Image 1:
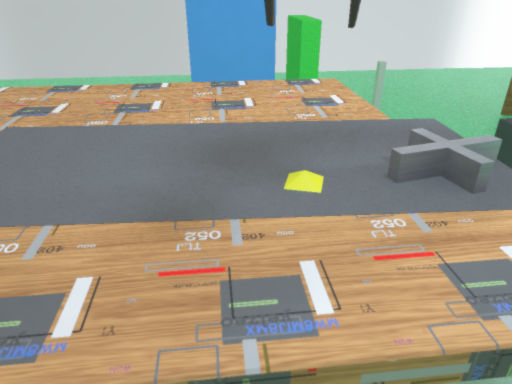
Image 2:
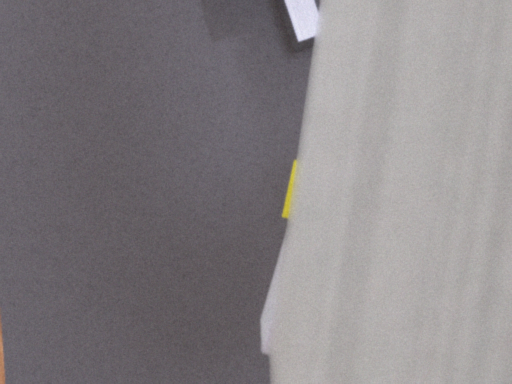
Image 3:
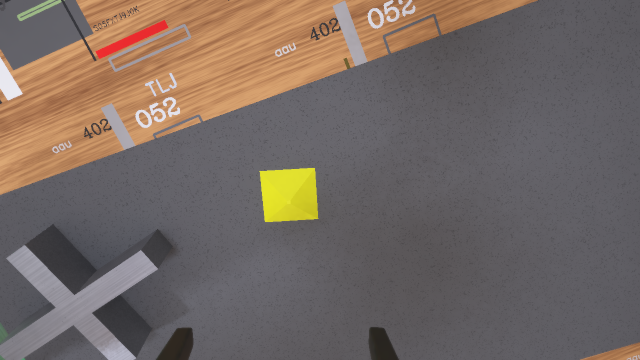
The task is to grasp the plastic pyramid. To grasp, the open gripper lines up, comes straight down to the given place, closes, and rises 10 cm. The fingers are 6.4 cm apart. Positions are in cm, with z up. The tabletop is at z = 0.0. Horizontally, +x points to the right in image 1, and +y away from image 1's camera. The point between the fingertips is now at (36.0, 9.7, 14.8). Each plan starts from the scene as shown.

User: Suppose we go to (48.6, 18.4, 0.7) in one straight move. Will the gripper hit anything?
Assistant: Yes

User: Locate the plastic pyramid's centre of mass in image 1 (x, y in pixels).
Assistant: (304, 179)

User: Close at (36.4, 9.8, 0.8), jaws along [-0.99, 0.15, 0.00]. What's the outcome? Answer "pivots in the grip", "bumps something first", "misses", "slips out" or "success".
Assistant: slips out
